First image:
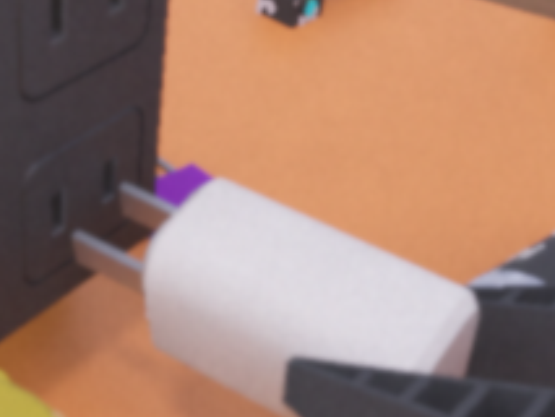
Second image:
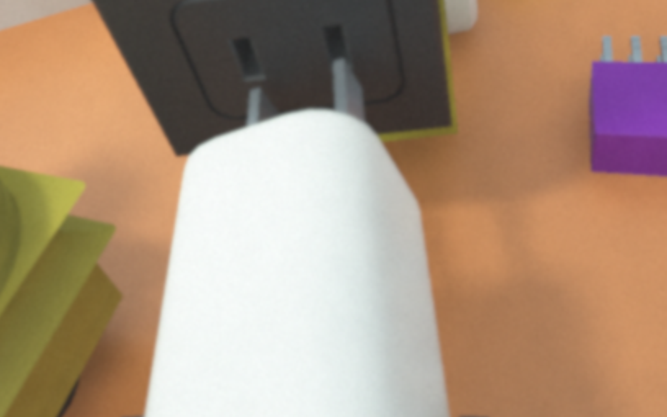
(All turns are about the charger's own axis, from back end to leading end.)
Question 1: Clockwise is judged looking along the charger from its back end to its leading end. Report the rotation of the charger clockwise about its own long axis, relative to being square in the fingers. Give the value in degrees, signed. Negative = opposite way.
-26
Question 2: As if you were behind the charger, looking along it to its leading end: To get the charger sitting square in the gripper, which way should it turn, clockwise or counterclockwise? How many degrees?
26 degrees clockwise
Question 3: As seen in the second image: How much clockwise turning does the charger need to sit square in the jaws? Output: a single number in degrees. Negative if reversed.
26
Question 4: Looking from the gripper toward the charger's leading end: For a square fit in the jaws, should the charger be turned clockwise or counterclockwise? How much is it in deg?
26 degrees clockwise
